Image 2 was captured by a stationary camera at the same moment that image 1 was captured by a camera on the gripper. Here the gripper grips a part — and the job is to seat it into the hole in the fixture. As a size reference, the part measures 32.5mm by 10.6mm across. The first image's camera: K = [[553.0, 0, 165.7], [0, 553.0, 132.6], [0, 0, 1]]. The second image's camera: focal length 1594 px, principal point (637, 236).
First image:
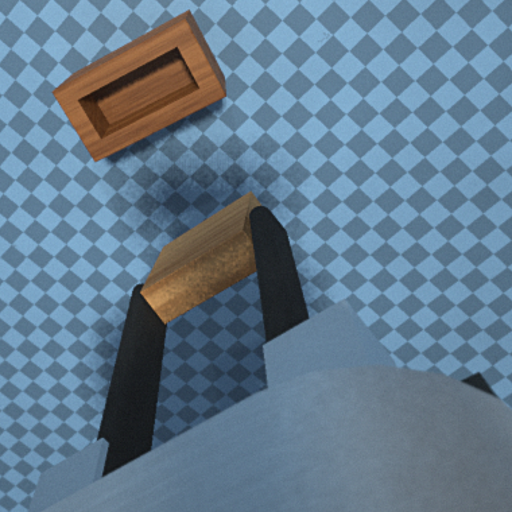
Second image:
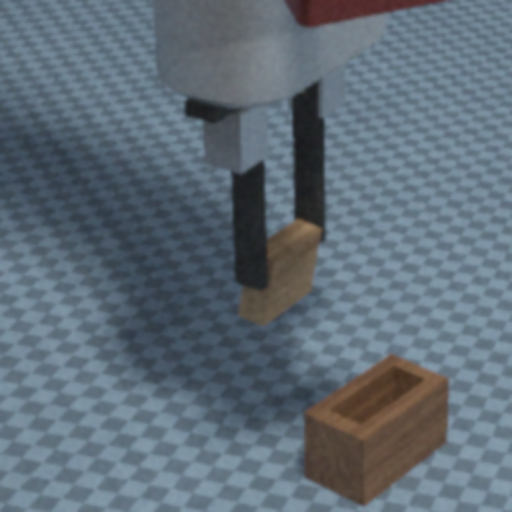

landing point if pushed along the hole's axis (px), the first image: (216, 197)
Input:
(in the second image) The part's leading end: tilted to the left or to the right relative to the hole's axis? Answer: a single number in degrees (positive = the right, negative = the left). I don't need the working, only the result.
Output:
-9
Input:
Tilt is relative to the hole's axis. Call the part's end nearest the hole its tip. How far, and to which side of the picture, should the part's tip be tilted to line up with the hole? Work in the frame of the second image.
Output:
9° to the right
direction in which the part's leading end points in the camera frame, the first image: [0.22, -0.24, 0.95]
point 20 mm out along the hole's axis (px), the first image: (128, 111)
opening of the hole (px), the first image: (137, 94)
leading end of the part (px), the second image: (275, 303)
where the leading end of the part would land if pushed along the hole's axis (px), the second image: (276, 360)
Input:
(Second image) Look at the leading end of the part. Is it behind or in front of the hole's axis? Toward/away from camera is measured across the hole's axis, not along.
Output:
behind
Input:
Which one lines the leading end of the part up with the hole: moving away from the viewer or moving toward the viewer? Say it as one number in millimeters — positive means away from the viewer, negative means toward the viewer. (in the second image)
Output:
-24.2
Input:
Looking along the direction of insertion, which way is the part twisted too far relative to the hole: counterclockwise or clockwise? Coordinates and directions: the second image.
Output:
counterclockwise
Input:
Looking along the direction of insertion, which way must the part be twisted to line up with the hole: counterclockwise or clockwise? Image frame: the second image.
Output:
clockwise
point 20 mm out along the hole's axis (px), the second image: (378, 348)
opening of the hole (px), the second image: (378, 394)
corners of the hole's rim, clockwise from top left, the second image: (328, 410), (393, 365), (425, 379), (361, 425)
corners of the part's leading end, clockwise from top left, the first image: (163, 246), (251, 190), (272, 219), (184, 273)
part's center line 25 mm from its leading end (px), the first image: (203, 274)
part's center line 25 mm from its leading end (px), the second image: (284, 245)
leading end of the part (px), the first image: (216, 233)
